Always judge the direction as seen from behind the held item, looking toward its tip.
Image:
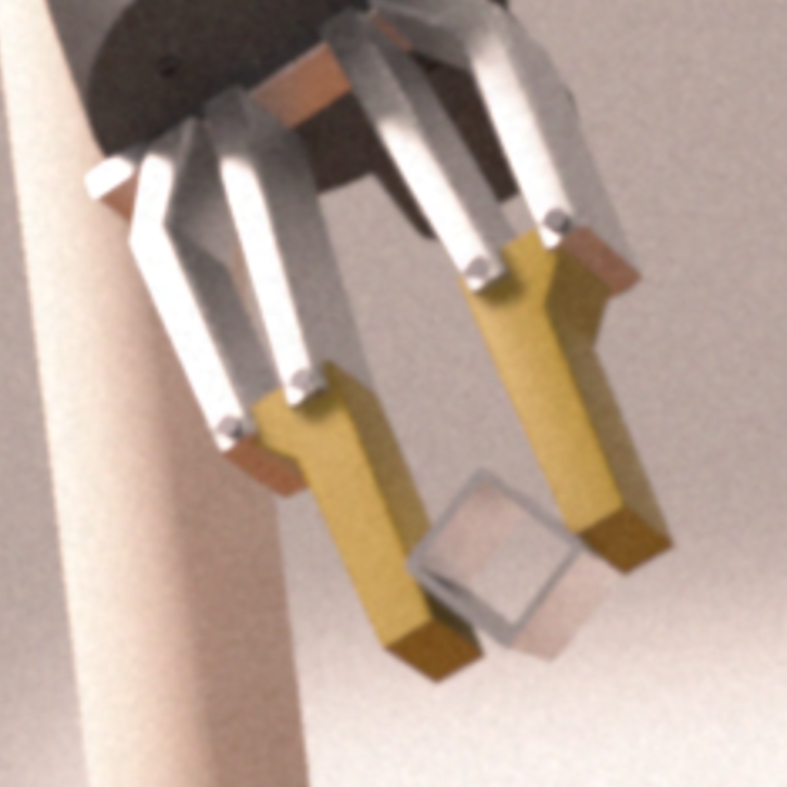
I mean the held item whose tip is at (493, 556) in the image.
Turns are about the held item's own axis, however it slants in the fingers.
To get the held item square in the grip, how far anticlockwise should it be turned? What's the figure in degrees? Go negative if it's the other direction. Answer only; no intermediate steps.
23
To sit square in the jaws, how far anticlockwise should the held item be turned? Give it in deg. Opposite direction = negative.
23
